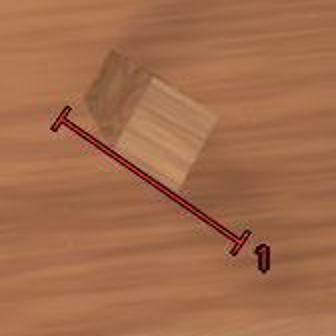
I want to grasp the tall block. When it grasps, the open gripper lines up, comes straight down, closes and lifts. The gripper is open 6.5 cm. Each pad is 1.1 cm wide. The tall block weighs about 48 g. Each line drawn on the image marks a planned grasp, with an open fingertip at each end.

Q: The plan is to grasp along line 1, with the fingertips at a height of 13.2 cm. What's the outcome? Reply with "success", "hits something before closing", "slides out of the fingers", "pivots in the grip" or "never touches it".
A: never touches it
